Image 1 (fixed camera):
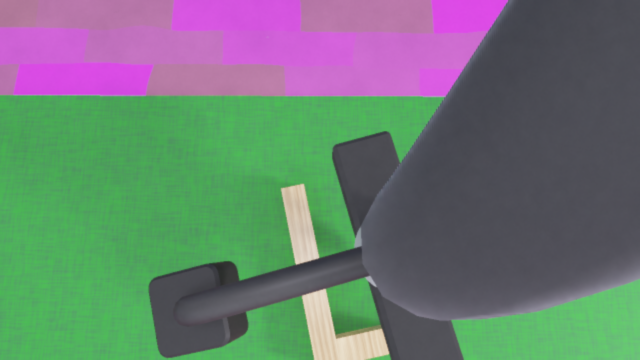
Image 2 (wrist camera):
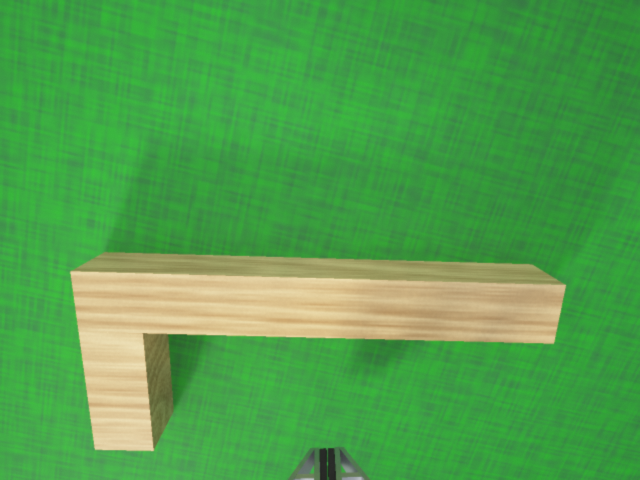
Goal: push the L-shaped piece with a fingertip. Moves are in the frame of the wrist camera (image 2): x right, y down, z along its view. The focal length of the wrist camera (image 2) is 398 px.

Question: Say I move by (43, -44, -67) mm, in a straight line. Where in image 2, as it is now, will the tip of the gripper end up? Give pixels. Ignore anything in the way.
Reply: (587, 406)

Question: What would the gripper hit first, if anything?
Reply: Nothing

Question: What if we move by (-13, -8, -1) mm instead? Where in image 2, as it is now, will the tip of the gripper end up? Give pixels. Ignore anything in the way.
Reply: (287, 430)

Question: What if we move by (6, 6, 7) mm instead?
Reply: (343, 461)
